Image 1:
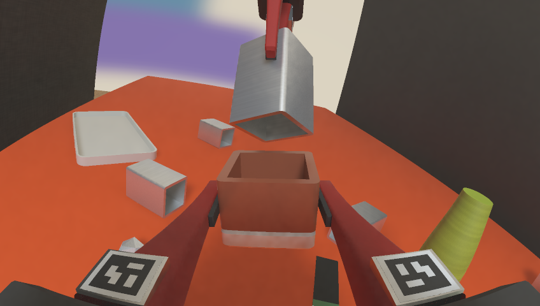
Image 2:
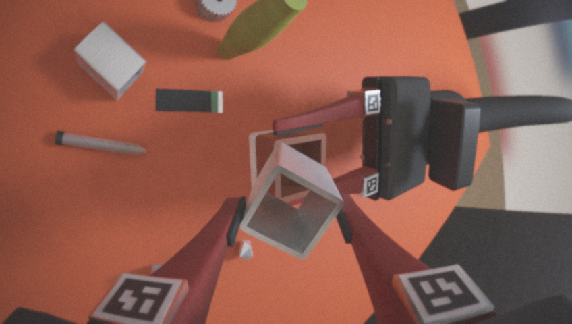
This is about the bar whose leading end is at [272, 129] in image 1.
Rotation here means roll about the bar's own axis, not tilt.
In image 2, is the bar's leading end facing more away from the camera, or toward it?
Away
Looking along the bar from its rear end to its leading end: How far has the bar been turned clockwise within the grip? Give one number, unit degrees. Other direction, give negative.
+31
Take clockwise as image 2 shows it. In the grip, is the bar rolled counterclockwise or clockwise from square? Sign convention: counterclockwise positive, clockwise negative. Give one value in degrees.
-31
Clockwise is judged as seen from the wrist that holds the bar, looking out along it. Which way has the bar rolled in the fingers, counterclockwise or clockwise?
Clockwise
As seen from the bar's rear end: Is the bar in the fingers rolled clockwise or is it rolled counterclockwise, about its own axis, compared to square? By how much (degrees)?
31° clockwise
